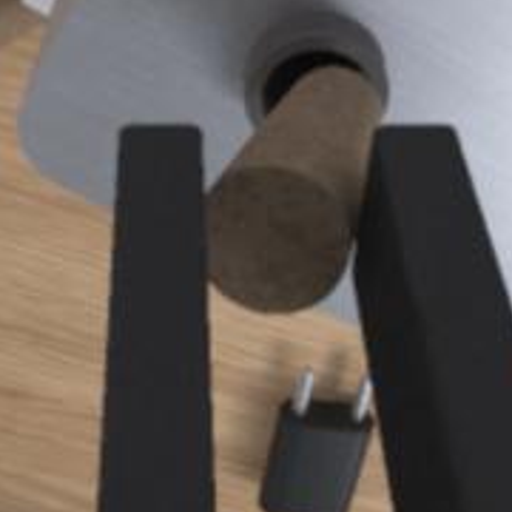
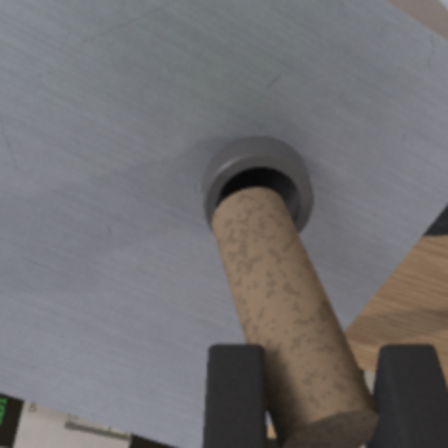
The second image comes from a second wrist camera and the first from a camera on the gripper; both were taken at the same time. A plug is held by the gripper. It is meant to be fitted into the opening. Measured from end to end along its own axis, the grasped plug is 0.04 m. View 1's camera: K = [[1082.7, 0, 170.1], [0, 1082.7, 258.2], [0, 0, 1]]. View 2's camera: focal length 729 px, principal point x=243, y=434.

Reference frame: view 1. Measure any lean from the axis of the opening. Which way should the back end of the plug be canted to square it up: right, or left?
It should be canted right.
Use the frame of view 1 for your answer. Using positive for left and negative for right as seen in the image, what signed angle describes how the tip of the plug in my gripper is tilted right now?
-10°
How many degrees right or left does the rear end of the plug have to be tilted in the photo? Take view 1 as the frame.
10° right.
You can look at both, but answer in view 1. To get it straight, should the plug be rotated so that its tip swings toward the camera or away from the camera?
Toward the camera
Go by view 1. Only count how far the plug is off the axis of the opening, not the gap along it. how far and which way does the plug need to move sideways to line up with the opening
2 mm left
